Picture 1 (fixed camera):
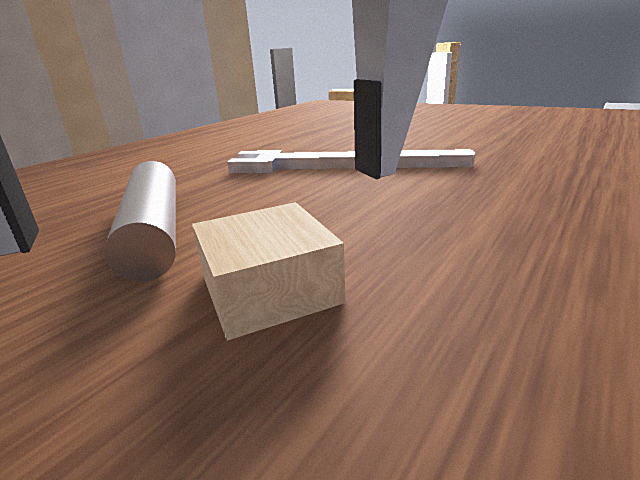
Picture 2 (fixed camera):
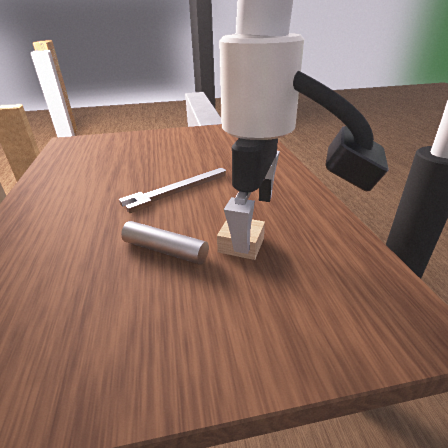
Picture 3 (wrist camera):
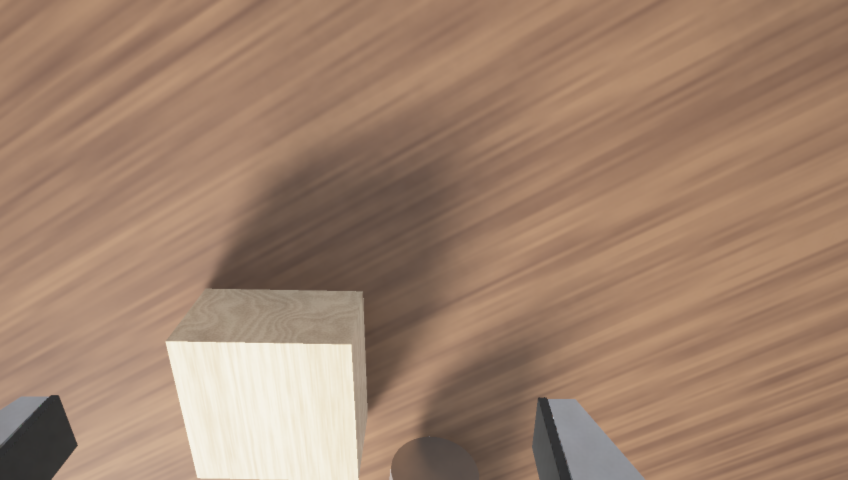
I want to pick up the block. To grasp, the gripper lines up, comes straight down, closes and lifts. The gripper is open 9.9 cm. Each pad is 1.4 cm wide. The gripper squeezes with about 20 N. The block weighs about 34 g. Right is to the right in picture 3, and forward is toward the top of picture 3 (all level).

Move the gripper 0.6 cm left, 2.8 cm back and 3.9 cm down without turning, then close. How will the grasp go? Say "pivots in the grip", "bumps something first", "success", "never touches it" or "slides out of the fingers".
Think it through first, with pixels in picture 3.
Open fingertips: [157, 394] and [483, 395]
Their height above the table: 0.8 cm
Way in: clear.
The fingers overlap it by 1.7 cm from their tips.
Width at the pads: 4.5 cm
Once gripped, the pads press on it head-on.
Weight: about 34 g
Center of mass: [281, 383], 0.8 cm horizontally from the middle of where it's gripped
The pads can hold that.
Answer: success

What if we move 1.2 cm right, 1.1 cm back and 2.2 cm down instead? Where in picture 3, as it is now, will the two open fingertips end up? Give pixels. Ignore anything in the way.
[181, 390] and [561, 391]

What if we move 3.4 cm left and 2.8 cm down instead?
[5, 341] and [383, 342]

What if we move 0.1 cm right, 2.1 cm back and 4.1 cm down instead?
[178, 374] and [506, 375]
